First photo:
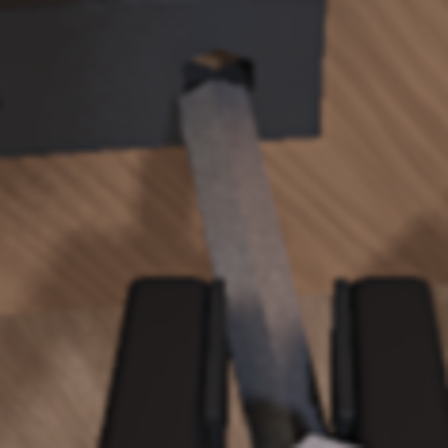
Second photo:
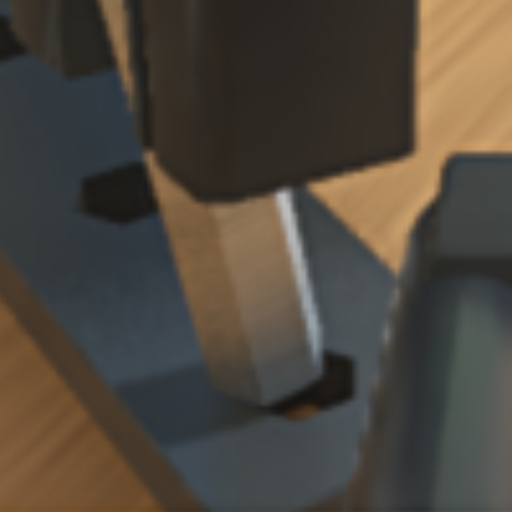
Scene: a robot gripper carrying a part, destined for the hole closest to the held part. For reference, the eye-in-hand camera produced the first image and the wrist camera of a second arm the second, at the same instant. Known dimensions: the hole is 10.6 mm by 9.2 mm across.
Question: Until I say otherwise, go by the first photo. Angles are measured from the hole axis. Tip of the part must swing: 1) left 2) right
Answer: 2
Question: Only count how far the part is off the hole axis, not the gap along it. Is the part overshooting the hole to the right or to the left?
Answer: left
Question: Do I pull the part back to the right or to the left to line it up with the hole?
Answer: right
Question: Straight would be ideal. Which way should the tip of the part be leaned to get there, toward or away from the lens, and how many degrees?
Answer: Away from the lens, 8.8°
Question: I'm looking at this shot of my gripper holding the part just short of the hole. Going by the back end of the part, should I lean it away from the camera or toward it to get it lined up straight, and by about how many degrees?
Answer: Toward the camera, 8.8°
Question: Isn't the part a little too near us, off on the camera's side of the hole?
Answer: No
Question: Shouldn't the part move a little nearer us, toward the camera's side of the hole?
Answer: Yes
